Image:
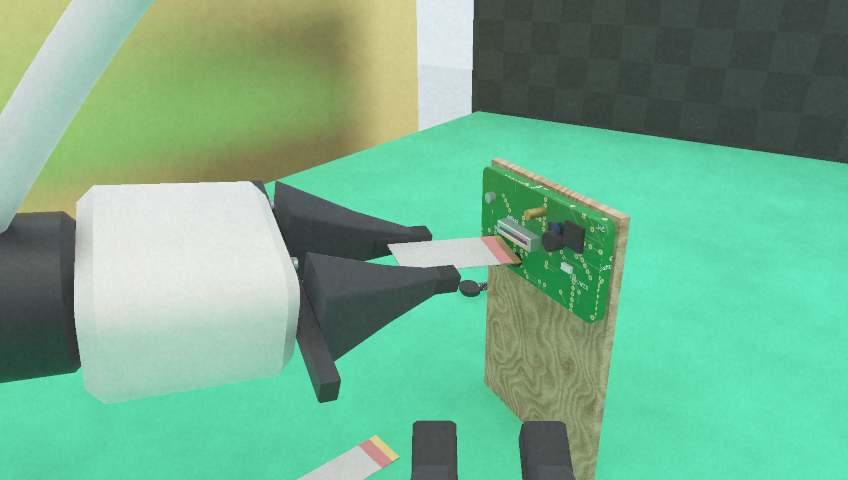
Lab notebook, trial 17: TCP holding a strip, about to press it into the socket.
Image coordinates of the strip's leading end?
(510, 248)
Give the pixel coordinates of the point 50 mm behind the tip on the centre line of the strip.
(400, 258)
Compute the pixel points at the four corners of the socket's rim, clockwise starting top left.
(499, 226), (526, 242), (526, 246), (499, 229)
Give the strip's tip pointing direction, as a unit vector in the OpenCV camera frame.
[0.90, -0.07, 0.44]
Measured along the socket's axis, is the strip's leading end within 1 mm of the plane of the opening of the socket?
Yes
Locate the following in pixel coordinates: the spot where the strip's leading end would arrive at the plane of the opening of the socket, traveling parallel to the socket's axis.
(511, 248)
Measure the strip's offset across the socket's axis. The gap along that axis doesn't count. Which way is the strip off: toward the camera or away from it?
Away from the camera, 3.1 mm.
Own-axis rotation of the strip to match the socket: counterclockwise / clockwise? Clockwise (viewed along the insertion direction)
Counterclockwise
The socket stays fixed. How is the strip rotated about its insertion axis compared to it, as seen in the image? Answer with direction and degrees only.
clockwise 14 degrees
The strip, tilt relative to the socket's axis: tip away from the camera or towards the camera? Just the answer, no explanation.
Away
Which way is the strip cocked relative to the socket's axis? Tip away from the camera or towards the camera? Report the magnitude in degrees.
Away, 2°
